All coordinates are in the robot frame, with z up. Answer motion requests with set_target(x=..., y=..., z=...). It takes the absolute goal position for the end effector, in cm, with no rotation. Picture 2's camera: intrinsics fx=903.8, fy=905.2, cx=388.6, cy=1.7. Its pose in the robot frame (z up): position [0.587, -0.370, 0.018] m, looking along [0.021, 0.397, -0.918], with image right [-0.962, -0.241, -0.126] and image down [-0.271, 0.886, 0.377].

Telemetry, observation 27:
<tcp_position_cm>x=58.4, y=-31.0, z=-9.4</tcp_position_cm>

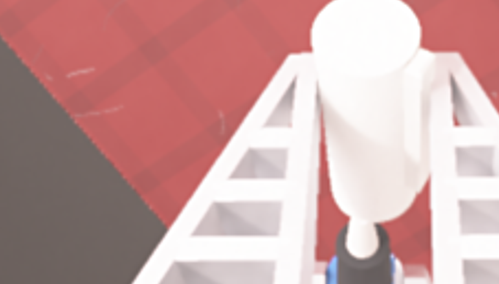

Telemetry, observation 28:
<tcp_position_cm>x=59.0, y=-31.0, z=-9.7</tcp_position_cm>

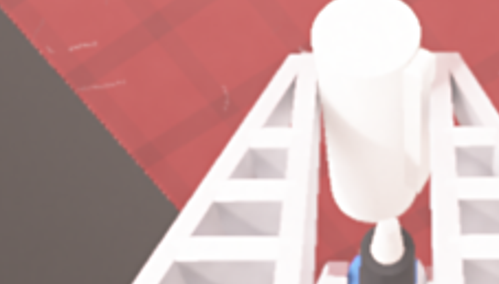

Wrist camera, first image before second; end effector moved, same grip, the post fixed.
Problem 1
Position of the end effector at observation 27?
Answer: x=58.4, y=-31.0, z=-9.4
